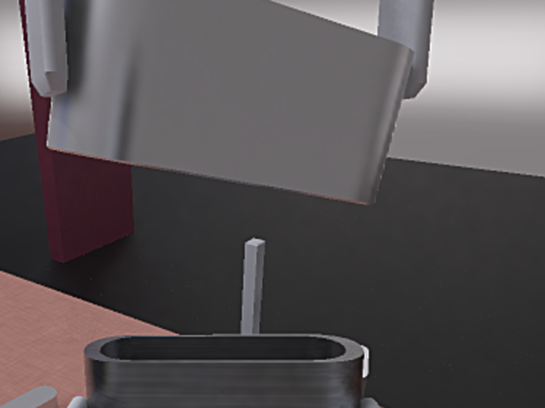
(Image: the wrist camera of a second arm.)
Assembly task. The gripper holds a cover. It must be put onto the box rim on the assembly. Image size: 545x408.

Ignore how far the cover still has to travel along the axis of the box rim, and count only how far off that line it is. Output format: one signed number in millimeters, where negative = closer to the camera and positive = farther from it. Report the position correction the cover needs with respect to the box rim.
5.6
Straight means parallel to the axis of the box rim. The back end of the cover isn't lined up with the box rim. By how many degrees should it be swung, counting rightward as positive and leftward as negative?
-11°
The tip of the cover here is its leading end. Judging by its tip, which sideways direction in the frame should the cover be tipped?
Right
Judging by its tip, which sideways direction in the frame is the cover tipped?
Left
